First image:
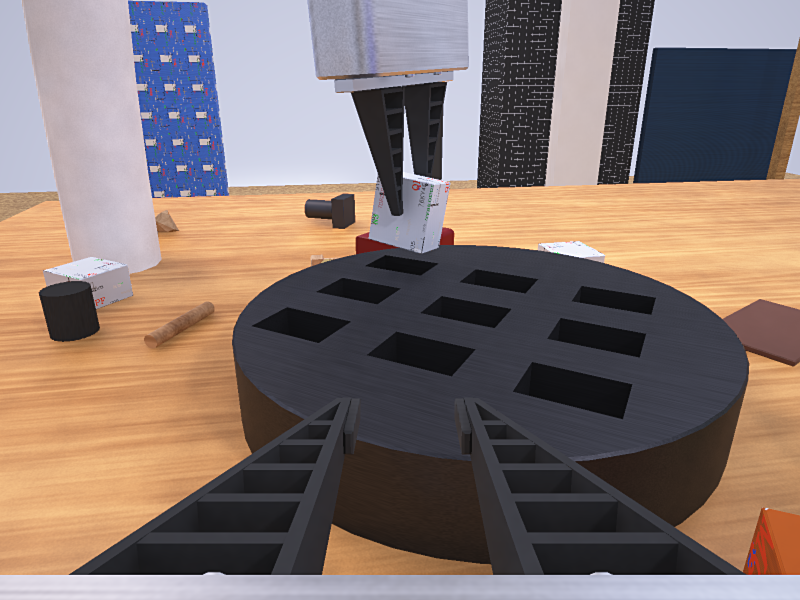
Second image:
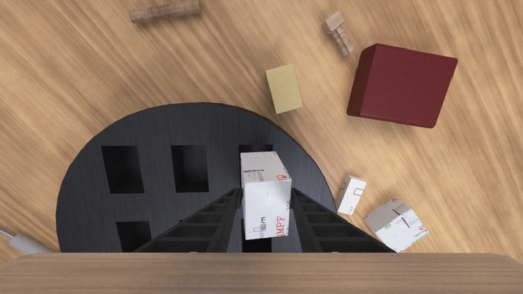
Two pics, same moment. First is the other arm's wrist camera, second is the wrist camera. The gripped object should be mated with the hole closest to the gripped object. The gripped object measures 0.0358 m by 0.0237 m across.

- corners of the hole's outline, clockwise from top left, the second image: (238, 144), (272, 144), (272, 191), (239, 191)
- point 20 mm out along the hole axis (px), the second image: (255, 178)
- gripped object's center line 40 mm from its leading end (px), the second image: (267, 211)
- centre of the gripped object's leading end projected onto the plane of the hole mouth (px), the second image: (257, 169)
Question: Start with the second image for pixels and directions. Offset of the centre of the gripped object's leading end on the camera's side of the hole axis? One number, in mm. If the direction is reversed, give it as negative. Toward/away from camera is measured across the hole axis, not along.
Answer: -0.4
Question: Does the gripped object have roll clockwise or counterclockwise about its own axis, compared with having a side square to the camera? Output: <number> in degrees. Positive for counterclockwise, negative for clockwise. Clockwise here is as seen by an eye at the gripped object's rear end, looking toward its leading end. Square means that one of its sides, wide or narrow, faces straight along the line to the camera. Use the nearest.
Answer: -13
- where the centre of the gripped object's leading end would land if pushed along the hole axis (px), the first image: (403, 264)
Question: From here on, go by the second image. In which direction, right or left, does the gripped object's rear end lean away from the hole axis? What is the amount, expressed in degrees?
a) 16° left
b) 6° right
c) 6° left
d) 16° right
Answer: b
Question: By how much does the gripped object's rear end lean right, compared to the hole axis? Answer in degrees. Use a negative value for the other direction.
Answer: 6
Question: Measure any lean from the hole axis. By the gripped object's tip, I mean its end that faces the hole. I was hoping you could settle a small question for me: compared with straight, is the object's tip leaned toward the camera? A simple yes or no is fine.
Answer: Yes
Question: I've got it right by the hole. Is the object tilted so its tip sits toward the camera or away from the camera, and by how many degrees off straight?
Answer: Tip toward the camera, 7°
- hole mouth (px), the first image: (402, 264)
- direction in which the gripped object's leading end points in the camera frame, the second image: [-0.15, -0.36, 0.92]
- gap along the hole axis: 12.9 mm
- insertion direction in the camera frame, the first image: [0.00, 0.93, 0.36]
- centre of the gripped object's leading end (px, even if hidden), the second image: (258, 175)
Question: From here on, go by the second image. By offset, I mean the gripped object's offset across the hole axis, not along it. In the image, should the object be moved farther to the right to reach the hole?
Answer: No
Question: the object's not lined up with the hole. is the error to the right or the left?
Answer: to the right
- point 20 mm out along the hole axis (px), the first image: (402, 232)
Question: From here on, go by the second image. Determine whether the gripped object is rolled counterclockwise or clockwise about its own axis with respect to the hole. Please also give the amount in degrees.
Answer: 0°
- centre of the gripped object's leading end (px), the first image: (403, 243)
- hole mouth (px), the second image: (255, 168)
